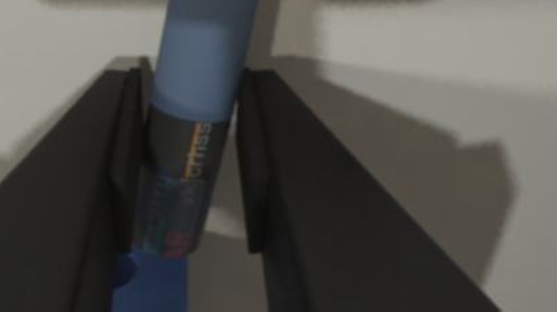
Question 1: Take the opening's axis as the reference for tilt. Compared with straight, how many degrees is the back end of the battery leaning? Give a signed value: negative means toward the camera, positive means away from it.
+6°
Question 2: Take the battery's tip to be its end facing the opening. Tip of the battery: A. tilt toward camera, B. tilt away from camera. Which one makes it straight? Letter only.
B
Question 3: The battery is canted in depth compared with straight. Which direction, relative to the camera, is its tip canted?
Toward the camera
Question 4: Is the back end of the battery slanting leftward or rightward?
It slants rightward.
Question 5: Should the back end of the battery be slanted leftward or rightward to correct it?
It should be slanted leftward.
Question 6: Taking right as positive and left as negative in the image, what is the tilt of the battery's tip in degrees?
-6°
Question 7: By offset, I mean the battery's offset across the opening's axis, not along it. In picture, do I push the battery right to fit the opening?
No
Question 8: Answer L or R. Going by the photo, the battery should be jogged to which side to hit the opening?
L
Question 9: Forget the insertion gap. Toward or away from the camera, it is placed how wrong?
Too far away from the camera
